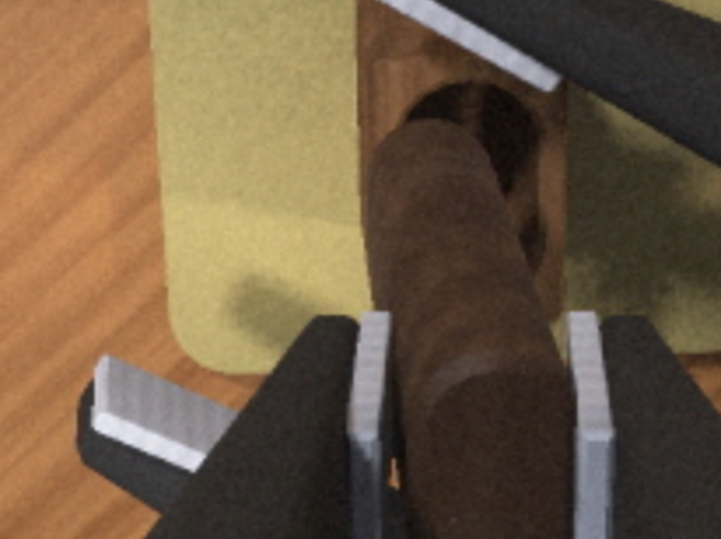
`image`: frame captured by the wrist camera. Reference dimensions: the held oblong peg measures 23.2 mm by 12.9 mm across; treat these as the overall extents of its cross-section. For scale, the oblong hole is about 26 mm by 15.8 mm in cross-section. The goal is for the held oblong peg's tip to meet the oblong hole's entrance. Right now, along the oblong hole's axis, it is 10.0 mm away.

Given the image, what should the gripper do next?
Shift the held oblong peg 4.9 mm to the right and 2.3 mm further from the camera. Then push it straight in.
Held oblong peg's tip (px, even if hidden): (428, 221)
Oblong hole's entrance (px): (469, 197)
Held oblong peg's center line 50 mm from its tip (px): (482, 443)
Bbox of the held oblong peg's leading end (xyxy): [377, 127, 479, 312]
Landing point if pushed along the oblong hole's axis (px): (421, 189)
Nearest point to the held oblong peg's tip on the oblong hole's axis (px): (479, 229)
